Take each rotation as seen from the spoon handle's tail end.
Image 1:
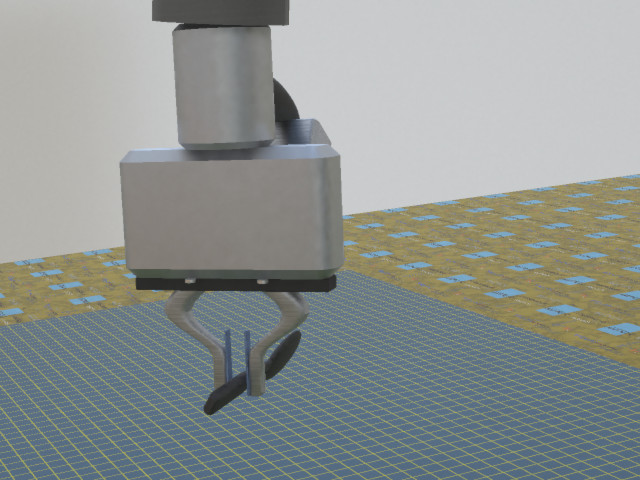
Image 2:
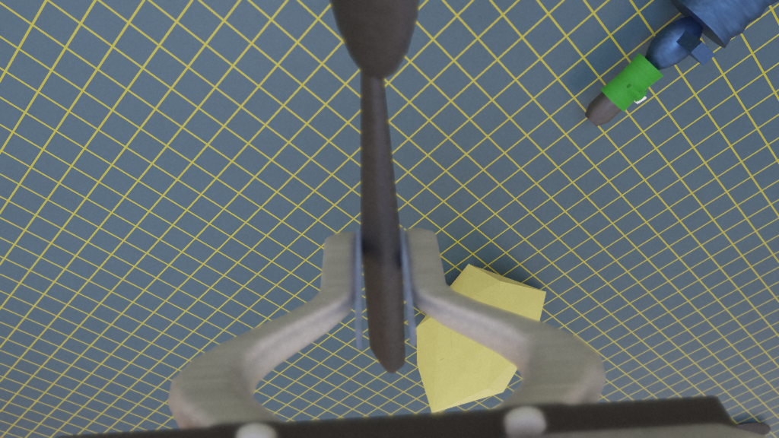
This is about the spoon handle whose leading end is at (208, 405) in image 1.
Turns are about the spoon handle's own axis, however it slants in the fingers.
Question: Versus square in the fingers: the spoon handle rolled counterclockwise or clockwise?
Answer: Counterclockwise

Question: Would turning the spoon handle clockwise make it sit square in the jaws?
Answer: Yes
